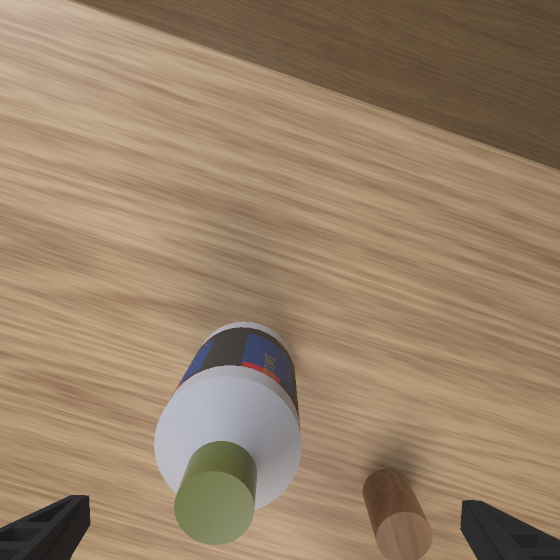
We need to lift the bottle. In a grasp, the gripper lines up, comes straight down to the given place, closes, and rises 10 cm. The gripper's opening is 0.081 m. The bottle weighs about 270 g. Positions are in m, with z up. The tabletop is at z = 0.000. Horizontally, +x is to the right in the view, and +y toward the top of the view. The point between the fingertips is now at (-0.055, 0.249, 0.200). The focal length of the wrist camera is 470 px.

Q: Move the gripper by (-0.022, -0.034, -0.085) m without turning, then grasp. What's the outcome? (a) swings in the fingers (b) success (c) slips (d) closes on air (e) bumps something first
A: b
